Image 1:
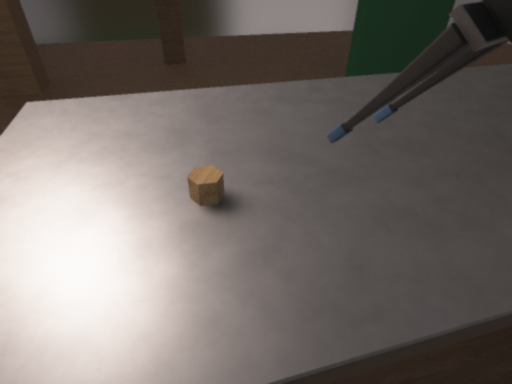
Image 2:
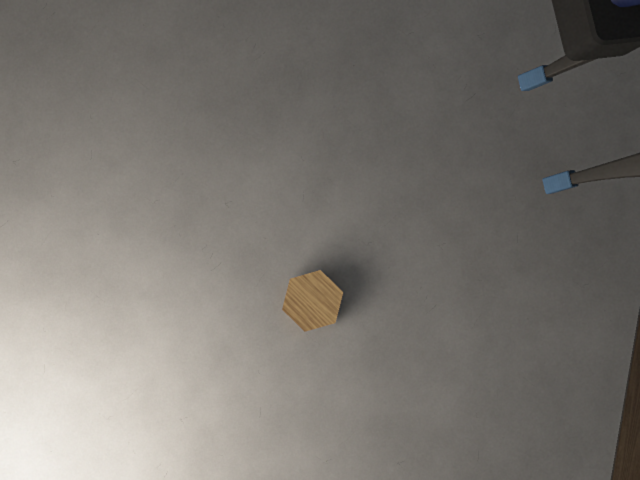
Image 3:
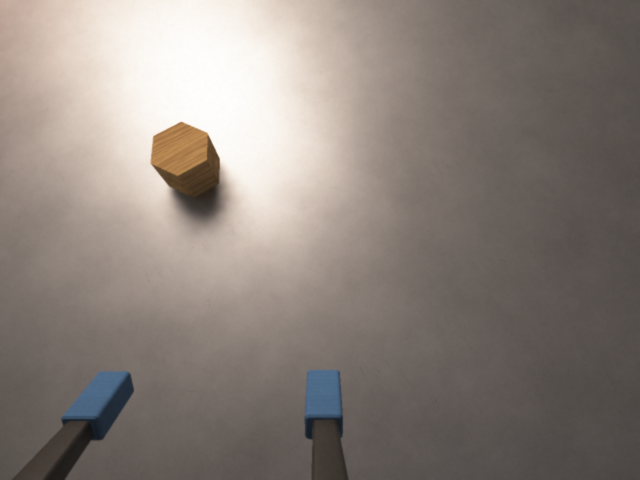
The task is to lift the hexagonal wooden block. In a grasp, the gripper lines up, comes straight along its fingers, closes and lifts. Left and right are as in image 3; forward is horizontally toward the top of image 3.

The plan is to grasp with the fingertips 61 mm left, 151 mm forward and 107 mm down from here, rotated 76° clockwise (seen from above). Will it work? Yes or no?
Yes
